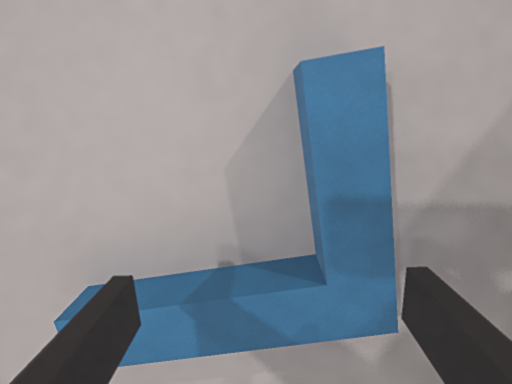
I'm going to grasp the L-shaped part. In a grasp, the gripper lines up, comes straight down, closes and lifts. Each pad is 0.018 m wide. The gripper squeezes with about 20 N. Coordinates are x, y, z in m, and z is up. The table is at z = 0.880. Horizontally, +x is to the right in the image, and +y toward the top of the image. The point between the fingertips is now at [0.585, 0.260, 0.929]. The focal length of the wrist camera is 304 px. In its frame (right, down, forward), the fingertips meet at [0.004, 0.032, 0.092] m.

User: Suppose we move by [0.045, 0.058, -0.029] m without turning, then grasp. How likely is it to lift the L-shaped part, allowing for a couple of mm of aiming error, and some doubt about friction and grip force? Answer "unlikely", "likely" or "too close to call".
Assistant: likely

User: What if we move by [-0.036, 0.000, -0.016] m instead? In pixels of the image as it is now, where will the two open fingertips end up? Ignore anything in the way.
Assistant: [56, 273] and [281, 266]

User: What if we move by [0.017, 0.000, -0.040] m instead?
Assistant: [213, 244] and [402, 238]

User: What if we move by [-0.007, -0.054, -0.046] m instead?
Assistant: [170, 337] and [332, 334]

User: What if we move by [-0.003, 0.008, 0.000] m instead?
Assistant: [124, 278] and [396, 270]
